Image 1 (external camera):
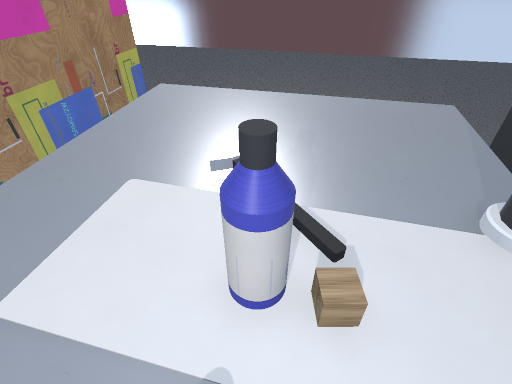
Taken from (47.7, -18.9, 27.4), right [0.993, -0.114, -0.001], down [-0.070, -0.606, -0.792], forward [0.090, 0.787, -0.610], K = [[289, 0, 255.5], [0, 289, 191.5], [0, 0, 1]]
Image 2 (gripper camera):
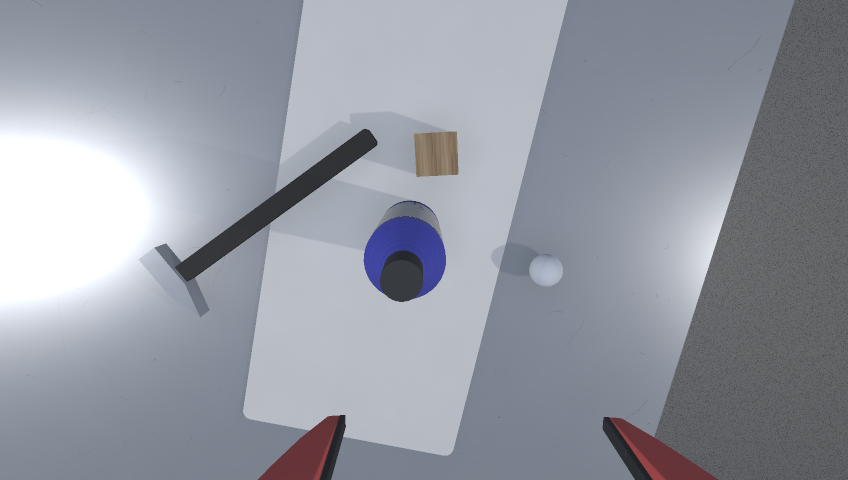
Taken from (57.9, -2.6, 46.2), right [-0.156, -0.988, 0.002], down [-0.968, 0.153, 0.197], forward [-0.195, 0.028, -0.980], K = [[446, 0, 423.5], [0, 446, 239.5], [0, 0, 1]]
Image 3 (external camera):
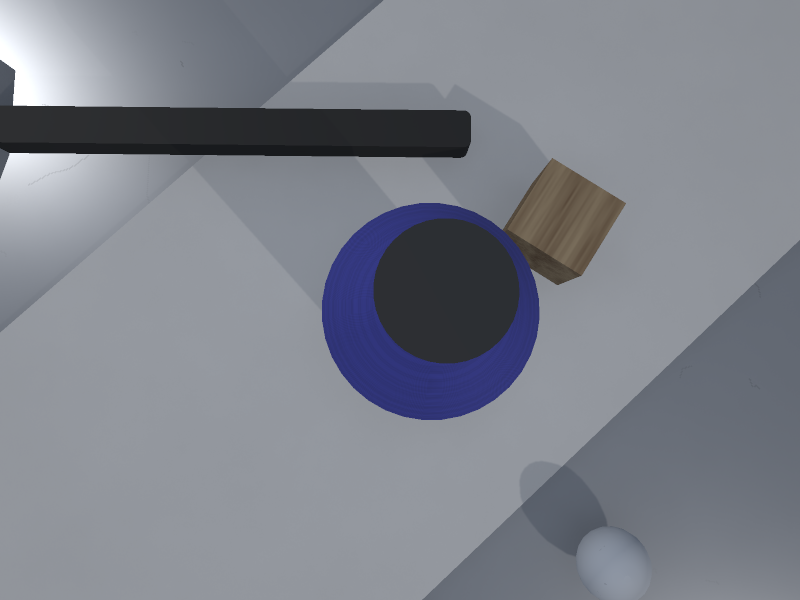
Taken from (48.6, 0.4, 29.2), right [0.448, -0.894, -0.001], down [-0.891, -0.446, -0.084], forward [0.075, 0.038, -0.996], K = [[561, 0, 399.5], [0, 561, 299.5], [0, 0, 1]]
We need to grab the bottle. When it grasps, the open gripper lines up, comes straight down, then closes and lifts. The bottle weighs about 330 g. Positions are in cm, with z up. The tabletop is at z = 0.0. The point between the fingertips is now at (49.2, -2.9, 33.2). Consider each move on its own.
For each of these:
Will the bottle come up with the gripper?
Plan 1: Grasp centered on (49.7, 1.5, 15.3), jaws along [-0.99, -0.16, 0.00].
No.
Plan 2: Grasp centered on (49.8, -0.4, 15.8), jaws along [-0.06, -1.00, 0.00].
Yes.
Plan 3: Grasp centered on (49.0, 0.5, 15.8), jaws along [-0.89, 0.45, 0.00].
Yes.
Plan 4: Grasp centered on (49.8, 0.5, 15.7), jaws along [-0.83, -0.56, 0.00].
Yes.
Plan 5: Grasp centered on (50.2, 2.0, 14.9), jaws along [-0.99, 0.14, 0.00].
No.
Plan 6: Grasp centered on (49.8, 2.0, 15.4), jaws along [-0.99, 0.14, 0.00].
No.
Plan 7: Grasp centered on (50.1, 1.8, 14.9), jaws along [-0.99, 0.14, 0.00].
No.
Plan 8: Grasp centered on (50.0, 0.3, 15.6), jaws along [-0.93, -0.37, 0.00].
Yes.
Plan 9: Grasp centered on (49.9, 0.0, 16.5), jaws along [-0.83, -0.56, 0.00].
Yes.
